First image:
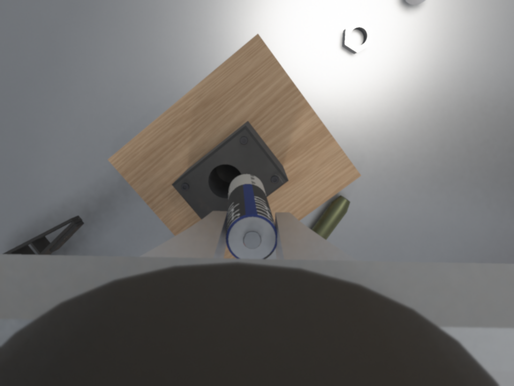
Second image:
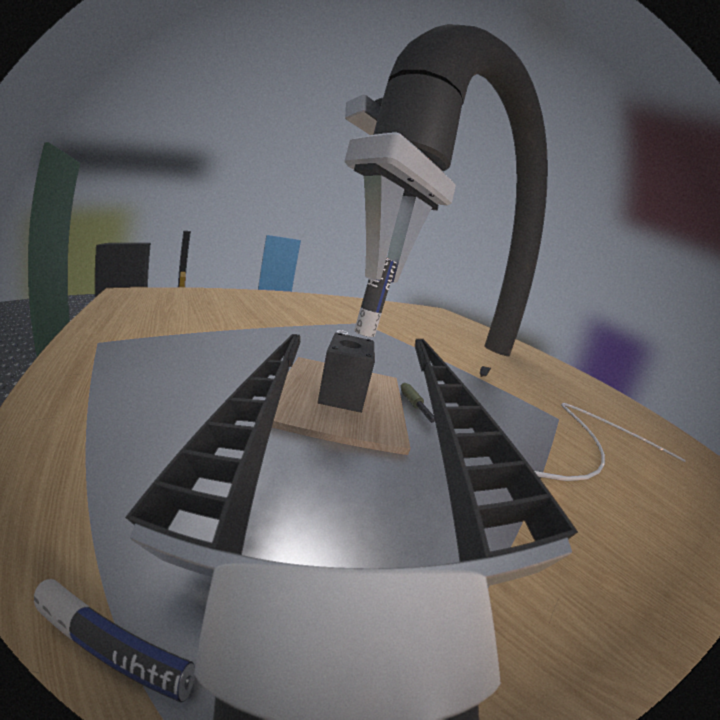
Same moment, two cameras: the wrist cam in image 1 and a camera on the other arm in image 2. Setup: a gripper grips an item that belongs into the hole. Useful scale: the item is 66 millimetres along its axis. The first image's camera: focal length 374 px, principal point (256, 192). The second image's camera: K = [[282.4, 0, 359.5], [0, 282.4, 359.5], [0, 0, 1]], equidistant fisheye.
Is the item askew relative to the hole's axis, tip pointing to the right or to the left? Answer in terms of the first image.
Left
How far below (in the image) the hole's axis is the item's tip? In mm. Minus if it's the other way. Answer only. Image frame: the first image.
3
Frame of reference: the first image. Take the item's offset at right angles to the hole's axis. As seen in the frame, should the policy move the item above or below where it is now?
Above
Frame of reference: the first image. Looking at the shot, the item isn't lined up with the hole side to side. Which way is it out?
Right
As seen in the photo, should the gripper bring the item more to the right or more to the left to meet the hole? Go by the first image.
It should bring it more to the left.
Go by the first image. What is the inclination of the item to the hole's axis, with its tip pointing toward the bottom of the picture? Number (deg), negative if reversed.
-1.4
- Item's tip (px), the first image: (246, 191)
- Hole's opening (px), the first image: (225, 181)
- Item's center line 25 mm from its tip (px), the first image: (248, 205)
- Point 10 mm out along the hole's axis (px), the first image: (224, 185)
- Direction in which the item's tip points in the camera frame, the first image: [-0.06, -0.26, 0.96]
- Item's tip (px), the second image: (364, 333)
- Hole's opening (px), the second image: (350, 344)
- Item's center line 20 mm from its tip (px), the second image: (370, 310)
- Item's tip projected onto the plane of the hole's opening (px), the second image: (361, 344)
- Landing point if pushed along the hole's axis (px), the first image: (246, 187)
